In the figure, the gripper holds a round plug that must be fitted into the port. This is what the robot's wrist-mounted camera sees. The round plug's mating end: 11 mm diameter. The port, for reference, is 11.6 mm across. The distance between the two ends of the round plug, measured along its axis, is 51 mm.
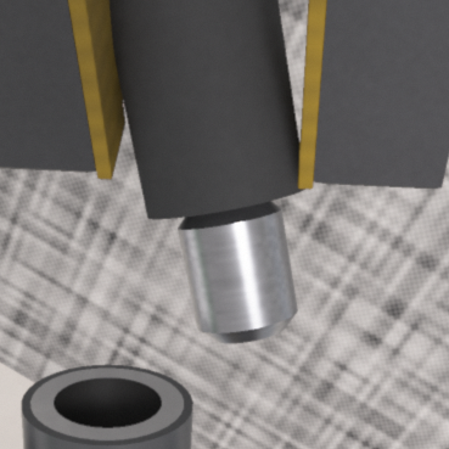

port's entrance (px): (108, 401)
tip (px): (250, 333)
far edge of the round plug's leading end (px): (249, 325)
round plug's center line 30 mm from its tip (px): (197, 36)
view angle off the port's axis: 62°
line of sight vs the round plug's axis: 77°
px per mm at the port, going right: 9.3
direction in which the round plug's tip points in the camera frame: [0.18, 0.93, 0.32]
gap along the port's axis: 7.4 mm
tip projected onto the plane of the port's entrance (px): (245, 394)
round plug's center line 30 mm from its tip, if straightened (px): (272, 32)

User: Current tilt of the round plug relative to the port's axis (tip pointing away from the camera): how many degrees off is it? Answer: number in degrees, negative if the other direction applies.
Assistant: -11

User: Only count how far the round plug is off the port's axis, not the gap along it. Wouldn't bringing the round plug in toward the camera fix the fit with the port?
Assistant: Yes

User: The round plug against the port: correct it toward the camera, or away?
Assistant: toward the camera

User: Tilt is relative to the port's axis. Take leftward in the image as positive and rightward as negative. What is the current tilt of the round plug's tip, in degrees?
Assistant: -13°

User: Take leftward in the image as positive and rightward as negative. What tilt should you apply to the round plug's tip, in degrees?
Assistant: 13°
